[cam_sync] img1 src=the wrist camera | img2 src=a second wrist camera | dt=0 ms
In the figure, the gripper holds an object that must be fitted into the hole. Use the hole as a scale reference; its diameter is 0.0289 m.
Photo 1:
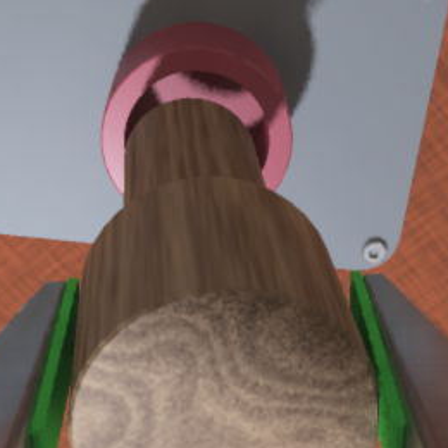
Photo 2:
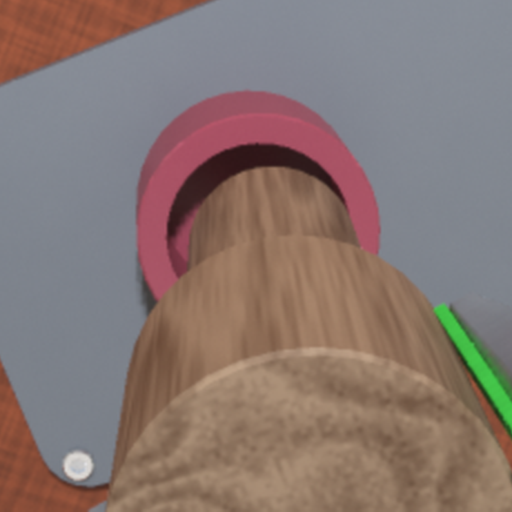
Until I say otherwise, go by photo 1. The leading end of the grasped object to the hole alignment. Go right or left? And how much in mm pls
right, 1.3 mm

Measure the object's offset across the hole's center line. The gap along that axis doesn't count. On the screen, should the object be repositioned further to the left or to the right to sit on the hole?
It should be repositioned further to the right.

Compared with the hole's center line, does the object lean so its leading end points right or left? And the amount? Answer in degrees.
left, 3°

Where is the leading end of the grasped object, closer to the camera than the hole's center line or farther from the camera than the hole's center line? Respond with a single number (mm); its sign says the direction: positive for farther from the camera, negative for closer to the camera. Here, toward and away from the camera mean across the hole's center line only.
0.2

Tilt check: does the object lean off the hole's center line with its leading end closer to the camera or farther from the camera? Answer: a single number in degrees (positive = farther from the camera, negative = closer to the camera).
0

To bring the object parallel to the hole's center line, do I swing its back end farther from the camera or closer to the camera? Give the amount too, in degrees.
0°
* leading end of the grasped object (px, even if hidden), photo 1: [189, 158]
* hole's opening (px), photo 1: [196, 142]
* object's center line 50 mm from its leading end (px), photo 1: [205, 276]
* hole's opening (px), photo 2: [259, 234]
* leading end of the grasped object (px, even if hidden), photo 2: [272, 246]
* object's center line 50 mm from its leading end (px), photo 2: [290, 376]
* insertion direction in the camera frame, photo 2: [-0.05, -0.09, 0.99]
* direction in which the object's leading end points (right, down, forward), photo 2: [0.00, -0.10, 0.99]
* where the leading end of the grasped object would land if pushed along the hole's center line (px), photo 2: [266, 229]
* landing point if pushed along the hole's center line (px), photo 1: [190, 142]

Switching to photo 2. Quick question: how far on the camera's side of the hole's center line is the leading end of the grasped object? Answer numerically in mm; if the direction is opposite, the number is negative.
0.3

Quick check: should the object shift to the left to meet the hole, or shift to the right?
It should shift to the left.

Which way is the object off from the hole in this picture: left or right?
right
